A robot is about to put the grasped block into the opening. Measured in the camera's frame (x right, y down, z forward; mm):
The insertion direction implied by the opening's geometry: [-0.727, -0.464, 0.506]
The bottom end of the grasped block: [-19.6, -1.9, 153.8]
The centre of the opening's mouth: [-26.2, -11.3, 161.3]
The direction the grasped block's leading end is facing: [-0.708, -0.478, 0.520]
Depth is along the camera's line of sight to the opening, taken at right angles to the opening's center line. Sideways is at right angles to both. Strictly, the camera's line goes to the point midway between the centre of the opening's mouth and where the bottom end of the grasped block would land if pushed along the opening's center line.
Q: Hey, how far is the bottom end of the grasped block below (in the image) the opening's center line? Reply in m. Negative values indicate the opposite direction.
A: 0.004

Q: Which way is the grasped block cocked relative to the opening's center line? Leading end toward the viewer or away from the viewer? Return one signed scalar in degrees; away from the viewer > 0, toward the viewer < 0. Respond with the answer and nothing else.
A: 1

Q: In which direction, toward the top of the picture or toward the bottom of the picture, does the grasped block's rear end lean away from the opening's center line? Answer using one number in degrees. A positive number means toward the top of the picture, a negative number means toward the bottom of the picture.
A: -1

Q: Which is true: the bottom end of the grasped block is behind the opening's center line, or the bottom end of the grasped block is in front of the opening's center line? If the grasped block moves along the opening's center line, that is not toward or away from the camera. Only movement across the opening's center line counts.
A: in front
